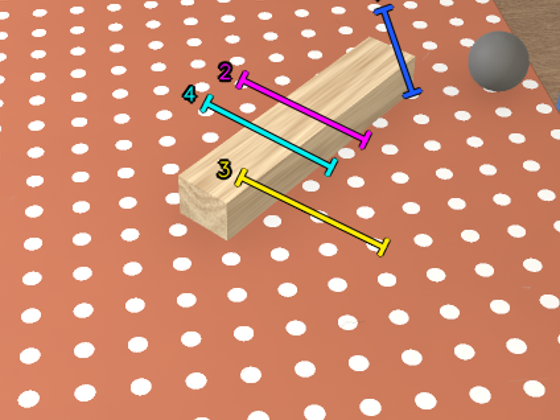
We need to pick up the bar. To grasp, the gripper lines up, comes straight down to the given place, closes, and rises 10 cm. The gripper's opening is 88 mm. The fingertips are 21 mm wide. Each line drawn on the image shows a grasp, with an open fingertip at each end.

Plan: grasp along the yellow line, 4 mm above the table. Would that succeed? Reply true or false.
false
